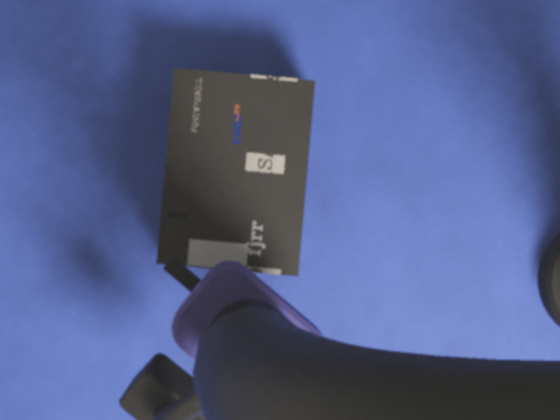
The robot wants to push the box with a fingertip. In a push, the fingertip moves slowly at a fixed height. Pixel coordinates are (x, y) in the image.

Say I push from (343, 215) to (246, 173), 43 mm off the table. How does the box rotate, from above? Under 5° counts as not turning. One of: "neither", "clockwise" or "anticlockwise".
neither
